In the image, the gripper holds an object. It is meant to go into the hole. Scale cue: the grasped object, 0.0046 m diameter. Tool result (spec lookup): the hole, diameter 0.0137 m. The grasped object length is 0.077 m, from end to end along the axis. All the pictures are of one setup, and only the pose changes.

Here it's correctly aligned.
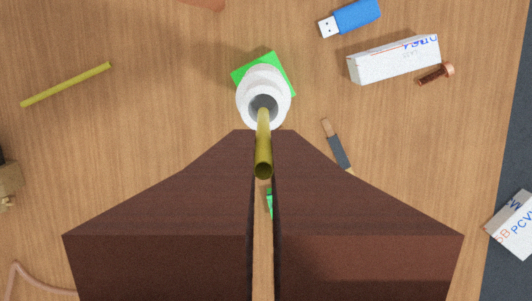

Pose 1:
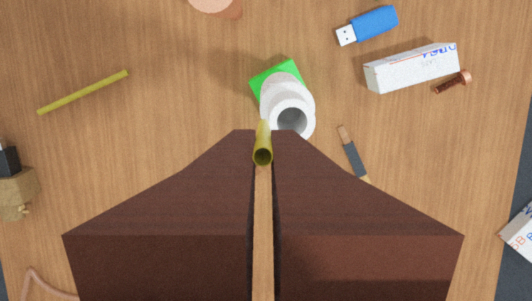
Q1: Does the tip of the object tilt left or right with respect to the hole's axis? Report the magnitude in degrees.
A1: Right, 0.4°

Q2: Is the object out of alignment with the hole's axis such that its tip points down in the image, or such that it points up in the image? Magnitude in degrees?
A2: Down, 6.0°

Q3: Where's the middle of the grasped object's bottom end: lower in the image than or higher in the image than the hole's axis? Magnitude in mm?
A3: Higher, 1 mm

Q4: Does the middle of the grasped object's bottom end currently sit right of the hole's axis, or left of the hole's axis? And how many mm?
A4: Left, 12 mm
